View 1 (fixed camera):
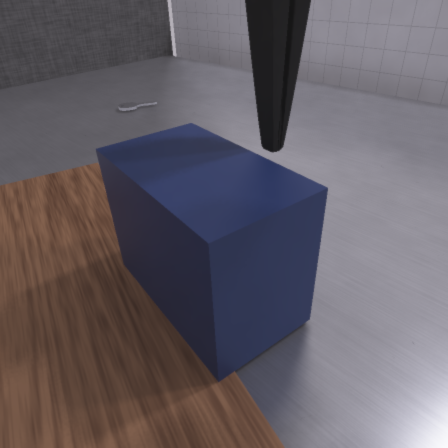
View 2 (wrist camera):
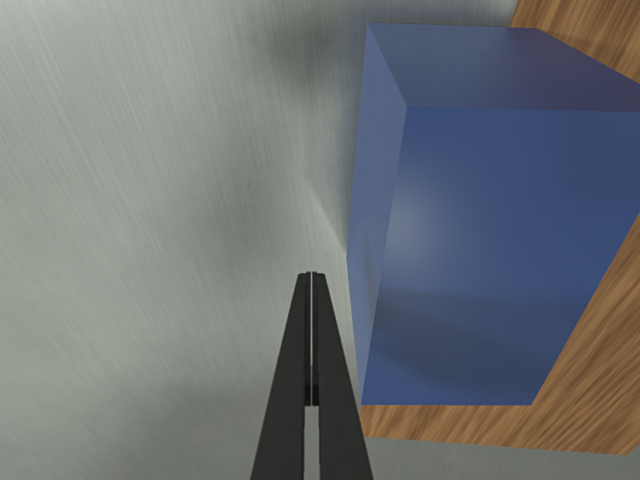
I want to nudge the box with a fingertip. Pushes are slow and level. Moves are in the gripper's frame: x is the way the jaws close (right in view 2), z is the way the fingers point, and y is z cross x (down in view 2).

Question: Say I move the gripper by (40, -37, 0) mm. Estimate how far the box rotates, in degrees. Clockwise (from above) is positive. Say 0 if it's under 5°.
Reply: 21
